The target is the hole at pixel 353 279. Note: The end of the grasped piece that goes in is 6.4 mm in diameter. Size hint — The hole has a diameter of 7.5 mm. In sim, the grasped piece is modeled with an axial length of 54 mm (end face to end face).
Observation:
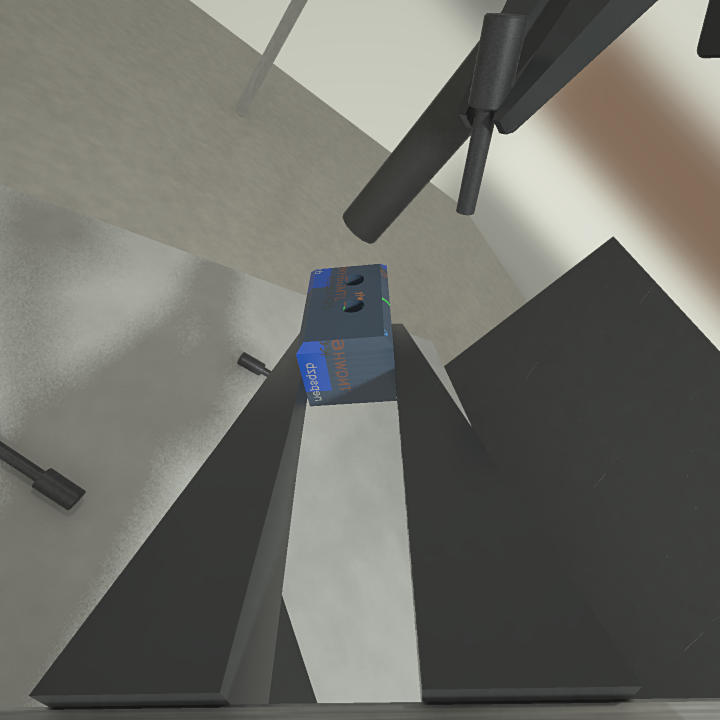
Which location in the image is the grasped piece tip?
(465, 211)
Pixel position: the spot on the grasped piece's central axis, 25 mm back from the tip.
(481, 133)
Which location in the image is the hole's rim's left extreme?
(342, 280)
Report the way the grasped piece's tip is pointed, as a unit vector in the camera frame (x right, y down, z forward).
[-0.04, 0.74, 0.67]
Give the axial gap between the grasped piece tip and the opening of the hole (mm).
12.4 mm
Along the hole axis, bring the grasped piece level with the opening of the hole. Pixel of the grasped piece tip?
(463, 244)
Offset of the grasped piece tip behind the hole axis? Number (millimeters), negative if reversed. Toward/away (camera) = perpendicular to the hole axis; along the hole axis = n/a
21.3
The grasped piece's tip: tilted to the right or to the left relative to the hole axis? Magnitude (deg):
Left, 8°
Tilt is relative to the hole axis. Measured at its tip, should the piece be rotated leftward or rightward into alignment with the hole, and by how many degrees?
Rightward, 8°
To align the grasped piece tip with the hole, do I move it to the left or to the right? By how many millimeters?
Left, 39.1 mm
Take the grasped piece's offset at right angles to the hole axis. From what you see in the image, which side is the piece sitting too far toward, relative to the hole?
The right
